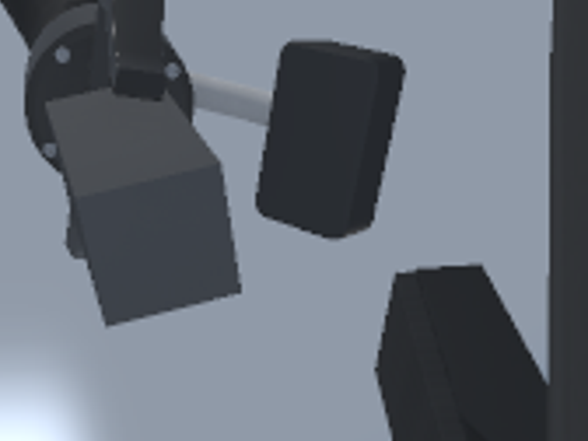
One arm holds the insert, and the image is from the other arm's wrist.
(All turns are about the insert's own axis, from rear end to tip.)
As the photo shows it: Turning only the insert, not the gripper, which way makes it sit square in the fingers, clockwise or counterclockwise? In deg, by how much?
clockwise, 19.9 degrees
